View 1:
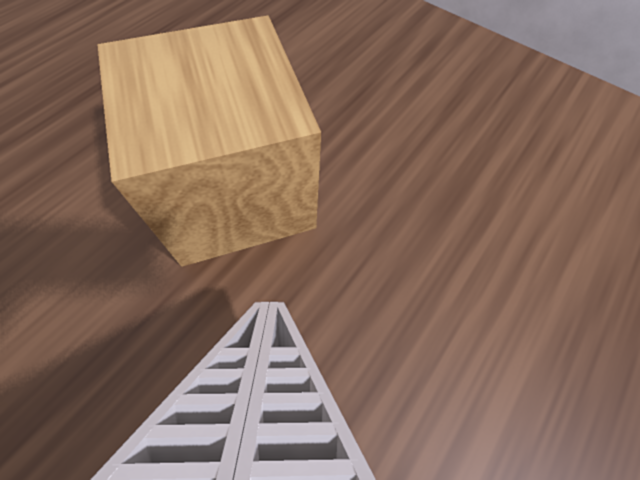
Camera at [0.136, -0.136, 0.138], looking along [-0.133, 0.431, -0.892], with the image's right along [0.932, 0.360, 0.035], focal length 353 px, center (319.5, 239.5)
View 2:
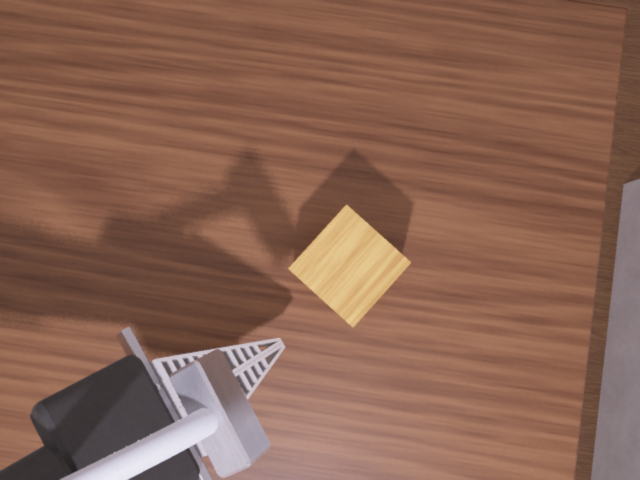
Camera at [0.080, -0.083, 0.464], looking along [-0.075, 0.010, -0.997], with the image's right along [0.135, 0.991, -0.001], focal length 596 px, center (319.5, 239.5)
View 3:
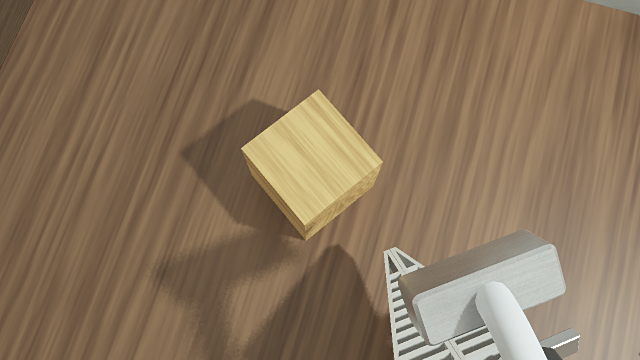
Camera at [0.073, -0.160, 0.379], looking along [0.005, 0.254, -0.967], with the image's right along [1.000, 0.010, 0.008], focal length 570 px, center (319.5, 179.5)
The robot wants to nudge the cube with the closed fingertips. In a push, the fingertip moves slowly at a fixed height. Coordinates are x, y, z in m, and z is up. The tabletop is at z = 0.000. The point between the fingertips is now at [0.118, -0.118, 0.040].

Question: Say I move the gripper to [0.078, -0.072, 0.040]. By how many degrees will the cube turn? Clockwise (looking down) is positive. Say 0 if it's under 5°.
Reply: 0
